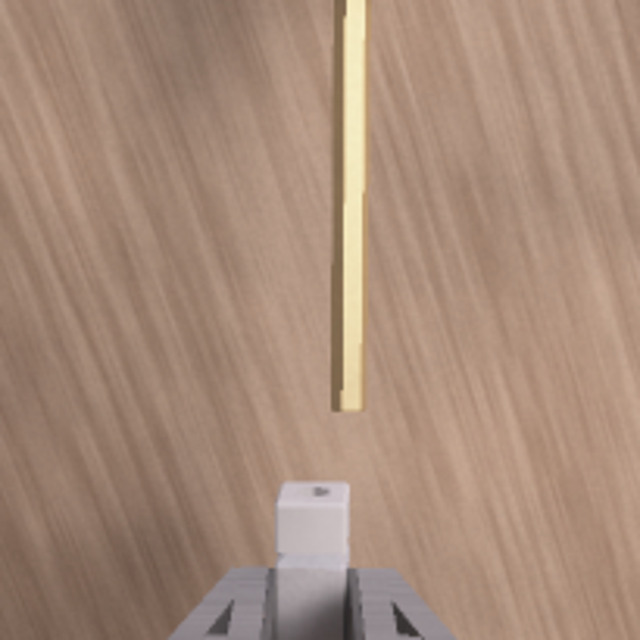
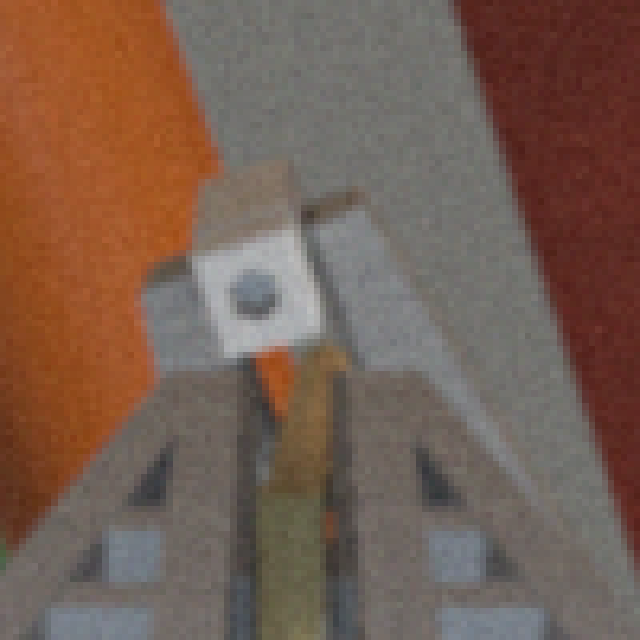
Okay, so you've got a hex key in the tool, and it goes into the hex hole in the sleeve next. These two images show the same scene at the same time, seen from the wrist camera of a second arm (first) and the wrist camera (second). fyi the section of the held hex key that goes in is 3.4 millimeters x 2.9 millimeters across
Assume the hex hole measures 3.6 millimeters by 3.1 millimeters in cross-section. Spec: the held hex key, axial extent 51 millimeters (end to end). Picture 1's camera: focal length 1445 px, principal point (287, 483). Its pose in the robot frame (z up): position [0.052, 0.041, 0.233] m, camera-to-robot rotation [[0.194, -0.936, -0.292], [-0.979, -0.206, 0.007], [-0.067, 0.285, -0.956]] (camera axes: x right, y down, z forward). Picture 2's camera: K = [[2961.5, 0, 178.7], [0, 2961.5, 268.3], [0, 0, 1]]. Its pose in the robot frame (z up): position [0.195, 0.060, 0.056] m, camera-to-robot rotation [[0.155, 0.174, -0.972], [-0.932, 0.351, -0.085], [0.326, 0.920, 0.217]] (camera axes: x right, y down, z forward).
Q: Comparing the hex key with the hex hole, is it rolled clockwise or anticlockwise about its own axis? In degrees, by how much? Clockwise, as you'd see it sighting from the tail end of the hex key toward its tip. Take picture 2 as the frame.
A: Unclear from this view: probably between 40 degrees clockwise and 10 degrees clockwise. I'd look again from closer, or from another side.
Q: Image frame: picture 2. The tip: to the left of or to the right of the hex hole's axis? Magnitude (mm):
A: Right, 4.5 mm
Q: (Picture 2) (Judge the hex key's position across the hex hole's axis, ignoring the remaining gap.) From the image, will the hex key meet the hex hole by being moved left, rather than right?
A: Yes
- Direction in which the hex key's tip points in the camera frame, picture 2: [0.08, -0.11, 0.99]
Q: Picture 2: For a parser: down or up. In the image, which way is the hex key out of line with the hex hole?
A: down
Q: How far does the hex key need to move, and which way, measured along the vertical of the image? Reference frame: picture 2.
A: 2.2 mm toward the top
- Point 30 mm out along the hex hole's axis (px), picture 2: (248, 433)
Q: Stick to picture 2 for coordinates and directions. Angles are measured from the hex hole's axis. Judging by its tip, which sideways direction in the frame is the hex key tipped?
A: Right
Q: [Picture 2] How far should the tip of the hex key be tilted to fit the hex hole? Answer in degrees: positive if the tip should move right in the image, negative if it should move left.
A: -3°
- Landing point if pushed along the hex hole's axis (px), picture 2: (324, 329)
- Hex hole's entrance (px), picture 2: (254, 295)
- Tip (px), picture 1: (348, 411)
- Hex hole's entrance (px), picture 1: (312, 491)
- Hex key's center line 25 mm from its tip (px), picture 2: (310, 434)
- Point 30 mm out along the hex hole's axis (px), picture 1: (312, 173)
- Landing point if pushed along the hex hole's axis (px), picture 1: (348, 503)
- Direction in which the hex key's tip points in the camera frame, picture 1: [0.00, 0.99, 0.15]
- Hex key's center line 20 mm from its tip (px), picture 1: (350, 189)
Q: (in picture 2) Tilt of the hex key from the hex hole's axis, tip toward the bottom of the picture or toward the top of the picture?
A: Down
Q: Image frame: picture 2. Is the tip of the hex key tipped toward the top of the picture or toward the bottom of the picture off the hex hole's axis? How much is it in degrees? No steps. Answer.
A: Down, 8 degrees
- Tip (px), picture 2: (325, 367)
